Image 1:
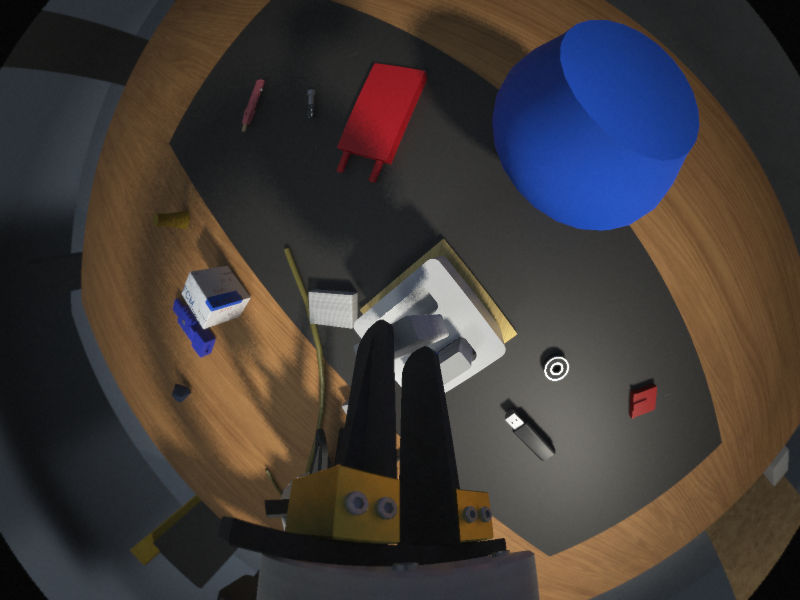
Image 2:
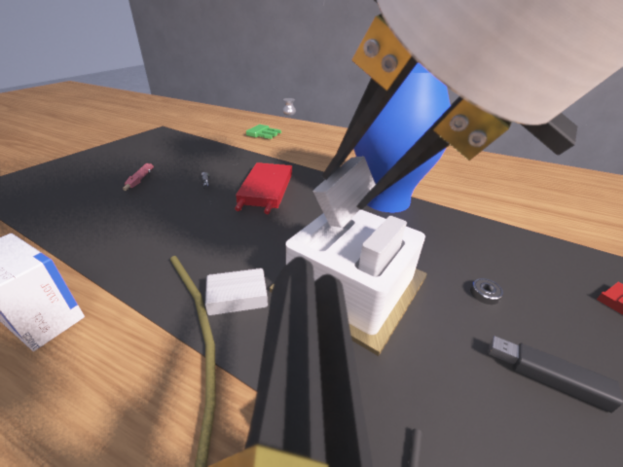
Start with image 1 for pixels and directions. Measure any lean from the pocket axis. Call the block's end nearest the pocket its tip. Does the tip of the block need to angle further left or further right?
Further left
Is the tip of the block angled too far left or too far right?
Too far right
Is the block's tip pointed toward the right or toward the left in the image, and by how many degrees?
Toward the right, 25°
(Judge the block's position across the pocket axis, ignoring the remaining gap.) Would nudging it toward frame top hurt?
No
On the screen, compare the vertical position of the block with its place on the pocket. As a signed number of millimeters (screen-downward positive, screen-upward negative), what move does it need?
-4 mm
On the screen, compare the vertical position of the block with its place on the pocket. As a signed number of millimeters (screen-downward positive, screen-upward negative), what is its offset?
+4 mm
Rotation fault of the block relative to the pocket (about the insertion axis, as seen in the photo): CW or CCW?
CW
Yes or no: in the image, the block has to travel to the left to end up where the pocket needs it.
Yes
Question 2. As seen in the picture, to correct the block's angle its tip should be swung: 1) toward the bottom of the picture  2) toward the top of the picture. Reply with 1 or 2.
2
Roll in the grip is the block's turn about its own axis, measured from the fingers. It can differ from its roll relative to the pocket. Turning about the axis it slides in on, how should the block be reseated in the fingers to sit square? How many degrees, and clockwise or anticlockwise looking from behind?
7 degrees anticlockwise
